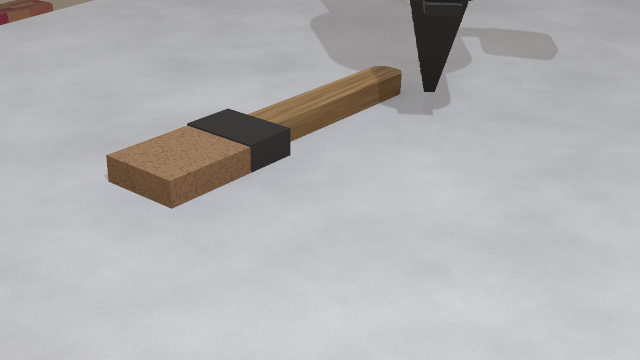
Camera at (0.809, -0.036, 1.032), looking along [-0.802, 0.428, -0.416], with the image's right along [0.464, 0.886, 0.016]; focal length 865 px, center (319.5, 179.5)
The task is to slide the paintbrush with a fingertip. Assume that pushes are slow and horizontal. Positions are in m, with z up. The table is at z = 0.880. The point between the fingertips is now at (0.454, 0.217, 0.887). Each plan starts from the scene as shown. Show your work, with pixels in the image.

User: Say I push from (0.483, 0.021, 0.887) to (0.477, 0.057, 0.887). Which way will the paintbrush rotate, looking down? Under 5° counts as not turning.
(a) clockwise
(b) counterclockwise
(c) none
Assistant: Center of mass: (263, 130)
Path: (60, 176) to (143, 156)
Looking along the push, its line passes 0.002 m left of the center of mass.
That leaves almost no lever to turn it.
Answer: c

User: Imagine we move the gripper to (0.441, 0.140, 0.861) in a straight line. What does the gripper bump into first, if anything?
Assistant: Path of the gripper's tip: (428, 88) to (285, 150)
Height above the table: 0.007 m to -0.019 m
After 0.016 m, a finger hits the paintbrush at (392, 76).
Answer: The paintbrush

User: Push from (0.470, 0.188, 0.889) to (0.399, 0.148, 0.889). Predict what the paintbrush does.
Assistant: Center of mass: (263, 130)
Path: (398, 102) to (265, 73)
Looking along the push, its line passes 0.063 m right of the center of mass.
Pushing on the right turns it counterclockwise.
Answer: It slides, and turns counterclockwise by about 35° (seen from above).

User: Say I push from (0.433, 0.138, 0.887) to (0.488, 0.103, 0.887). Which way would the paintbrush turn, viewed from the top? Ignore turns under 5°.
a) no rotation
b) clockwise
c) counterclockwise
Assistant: Center of mass: (263, 130)
Path: (275, 98) to (255, 147)
The line of the push goes through the center of mass.
That leaves almost no lever to turn it.
Answer: a

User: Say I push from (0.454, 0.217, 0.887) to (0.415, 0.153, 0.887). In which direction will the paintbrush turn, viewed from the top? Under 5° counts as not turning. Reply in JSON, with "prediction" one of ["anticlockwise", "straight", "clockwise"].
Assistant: Center of mass: (263, 130)
Path: (428, 88) to (284, 83)
Looking along the push, its line passes 0.066 m right of the center of mass.
Pushing on the right turns it counterclockwise.
Answer: {"prediction": "anticlockwise"}
